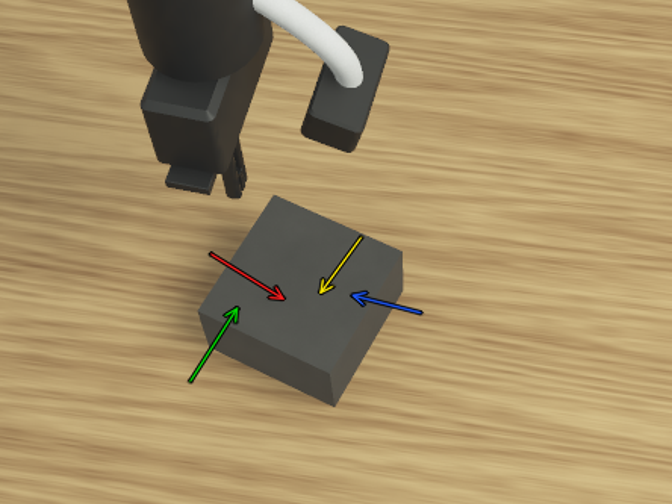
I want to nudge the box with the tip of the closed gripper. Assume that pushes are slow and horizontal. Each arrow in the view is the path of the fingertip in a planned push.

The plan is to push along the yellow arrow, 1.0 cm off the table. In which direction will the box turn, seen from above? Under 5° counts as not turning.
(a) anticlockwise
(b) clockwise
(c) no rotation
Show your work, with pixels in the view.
The push goes from [361, 237] to [320, 292].
In the view, it goes mostly down.
The center of mass is at [304, 300]. Projected to the push's height, it's at [305, 311].
The push's line passes through the center of mass.
Pushing down, through the center of mass, slides it with almost no turn.
Answer: c
